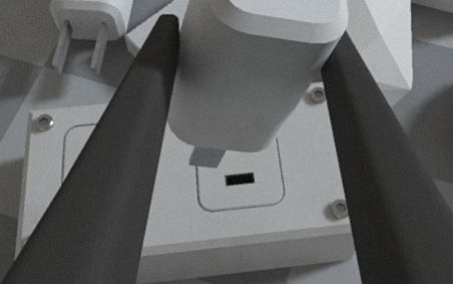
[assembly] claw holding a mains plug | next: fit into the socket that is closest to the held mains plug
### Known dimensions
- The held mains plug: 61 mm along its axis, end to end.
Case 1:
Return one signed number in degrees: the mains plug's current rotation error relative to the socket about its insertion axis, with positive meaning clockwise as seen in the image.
6
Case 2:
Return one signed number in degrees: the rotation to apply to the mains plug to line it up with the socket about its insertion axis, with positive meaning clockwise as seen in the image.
-6
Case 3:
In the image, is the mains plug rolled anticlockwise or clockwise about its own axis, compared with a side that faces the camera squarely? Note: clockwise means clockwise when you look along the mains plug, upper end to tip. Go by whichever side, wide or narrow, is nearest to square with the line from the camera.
Anticlockwise
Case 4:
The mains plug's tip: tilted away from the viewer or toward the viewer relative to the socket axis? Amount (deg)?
1° toward
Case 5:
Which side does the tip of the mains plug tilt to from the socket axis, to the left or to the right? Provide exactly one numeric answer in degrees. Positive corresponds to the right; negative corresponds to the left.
-15
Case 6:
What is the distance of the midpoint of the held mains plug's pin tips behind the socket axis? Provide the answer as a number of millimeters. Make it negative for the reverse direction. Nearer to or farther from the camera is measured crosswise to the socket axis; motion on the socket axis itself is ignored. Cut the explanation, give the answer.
-7.8
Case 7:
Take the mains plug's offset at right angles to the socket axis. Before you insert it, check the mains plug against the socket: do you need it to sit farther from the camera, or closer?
Farther
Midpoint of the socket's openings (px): (237, 156)
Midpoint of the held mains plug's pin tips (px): (203, 138)
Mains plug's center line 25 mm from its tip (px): (229, 82)
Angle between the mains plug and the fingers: 63°
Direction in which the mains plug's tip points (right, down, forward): [-0.25, 0.60, 0.76]
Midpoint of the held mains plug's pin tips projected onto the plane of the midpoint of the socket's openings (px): (210, 187)
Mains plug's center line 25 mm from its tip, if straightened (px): (196, 84)
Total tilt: 15°
